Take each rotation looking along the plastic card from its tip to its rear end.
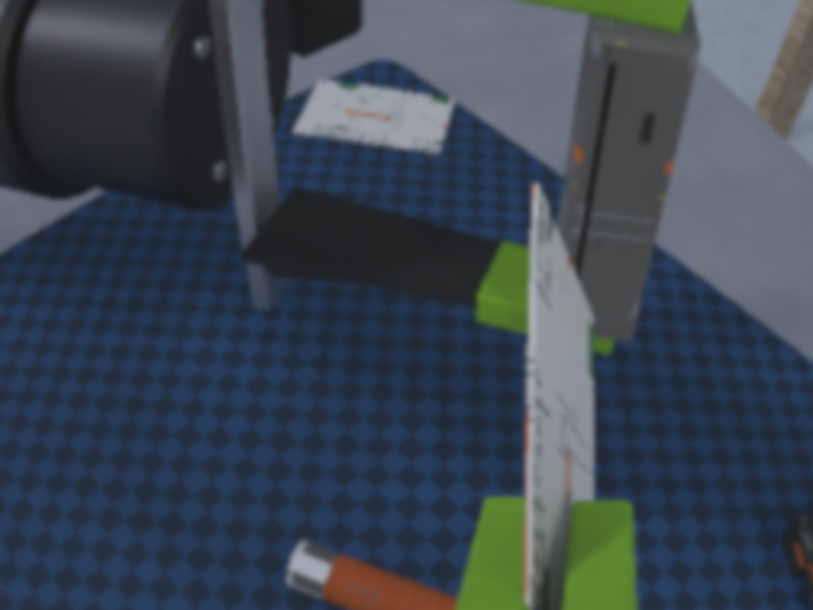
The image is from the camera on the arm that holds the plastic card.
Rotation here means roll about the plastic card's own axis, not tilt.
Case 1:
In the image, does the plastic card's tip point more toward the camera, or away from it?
away

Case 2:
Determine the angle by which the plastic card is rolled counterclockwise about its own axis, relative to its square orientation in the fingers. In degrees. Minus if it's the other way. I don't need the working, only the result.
-8
